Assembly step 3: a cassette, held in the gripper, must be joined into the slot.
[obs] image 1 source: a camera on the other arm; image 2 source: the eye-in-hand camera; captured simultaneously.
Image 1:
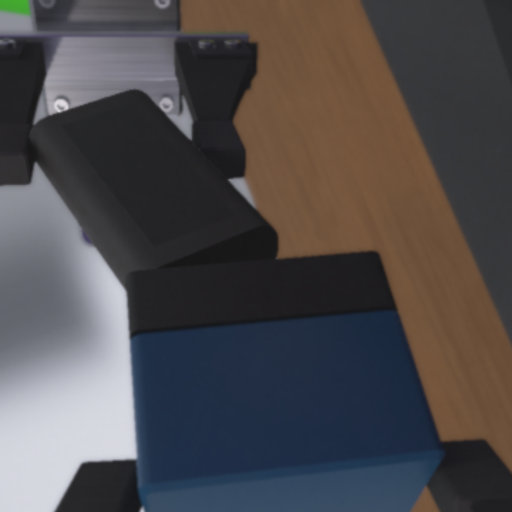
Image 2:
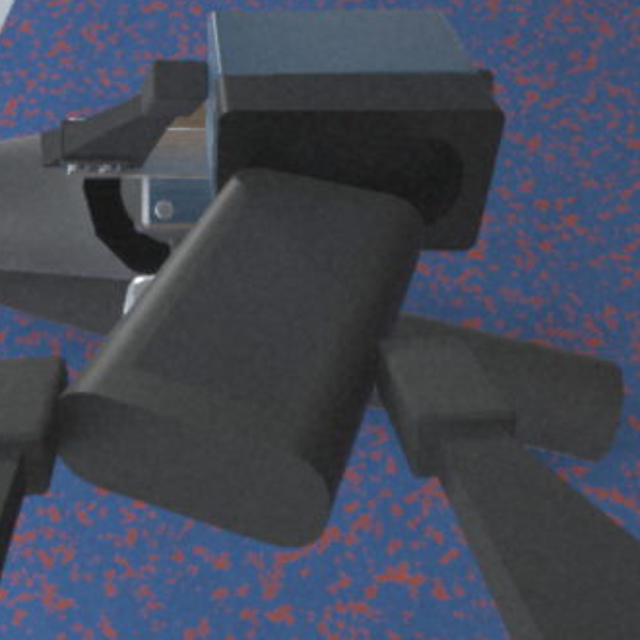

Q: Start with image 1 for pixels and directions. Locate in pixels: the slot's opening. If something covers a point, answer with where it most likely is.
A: (252, 310)
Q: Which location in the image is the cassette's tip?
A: (211, 273)
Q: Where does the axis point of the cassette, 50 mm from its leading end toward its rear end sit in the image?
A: (100, 138)
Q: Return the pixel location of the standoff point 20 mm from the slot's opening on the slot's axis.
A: (237, 230)
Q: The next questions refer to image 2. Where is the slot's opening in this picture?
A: (353, 185)
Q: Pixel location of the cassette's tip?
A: (320, 220)
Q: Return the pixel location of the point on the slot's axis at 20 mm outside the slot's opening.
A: (377, 264)
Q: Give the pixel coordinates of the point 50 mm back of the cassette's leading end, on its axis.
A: (197, 443)
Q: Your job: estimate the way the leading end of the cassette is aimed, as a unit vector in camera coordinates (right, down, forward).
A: [0.37, -0.48, 0.80]
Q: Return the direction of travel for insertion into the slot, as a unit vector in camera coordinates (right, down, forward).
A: [-0.02, -0.59, 0.80]
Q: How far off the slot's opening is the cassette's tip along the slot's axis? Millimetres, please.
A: 9.5 mm
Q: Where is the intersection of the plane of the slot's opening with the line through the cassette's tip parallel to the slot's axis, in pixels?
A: (312, 185)
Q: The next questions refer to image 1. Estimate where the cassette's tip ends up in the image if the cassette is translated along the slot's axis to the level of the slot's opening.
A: (217, 313)
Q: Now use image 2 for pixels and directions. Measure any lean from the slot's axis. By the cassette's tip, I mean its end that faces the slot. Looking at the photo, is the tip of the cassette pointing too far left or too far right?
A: It's pointing too far right.
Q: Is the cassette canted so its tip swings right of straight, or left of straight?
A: Right
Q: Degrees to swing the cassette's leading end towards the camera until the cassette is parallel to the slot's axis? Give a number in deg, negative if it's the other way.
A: 12.4
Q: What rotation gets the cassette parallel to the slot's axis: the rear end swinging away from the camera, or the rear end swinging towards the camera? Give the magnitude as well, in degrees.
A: Away, 12.4°
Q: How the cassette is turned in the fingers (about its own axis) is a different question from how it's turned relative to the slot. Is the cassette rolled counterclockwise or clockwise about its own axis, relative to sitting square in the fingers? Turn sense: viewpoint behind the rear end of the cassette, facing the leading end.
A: Clockwise
